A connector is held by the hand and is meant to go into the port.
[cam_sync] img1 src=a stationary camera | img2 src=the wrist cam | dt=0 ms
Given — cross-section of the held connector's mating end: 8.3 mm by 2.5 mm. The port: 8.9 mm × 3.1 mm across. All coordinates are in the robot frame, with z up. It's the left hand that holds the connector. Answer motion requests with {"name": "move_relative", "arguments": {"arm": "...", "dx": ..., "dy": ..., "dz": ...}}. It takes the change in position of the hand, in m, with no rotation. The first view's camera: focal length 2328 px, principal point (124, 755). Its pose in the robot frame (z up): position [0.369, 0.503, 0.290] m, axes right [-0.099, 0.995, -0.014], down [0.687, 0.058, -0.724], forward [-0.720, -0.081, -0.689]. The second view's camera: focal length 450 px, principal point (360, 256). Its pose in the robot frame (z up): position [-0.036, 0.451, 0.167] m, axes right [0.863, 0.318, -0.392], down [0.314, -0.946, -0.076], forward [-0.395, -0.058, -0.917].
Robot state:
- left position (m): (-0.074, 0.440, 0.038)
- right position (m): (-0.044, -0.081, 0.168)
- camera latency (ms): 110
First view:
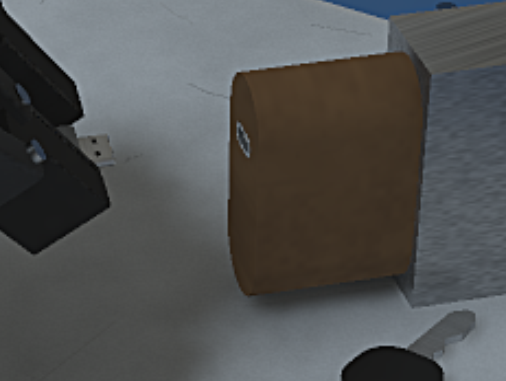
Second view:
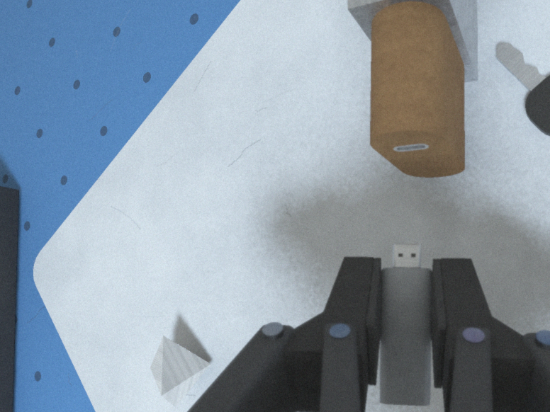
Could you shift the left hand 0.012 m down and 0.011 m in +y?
{"name": "move_relative", "arguments": {"arm": "left", "dx": 0.000, "dy": 0.011, "dz": -0.012}}
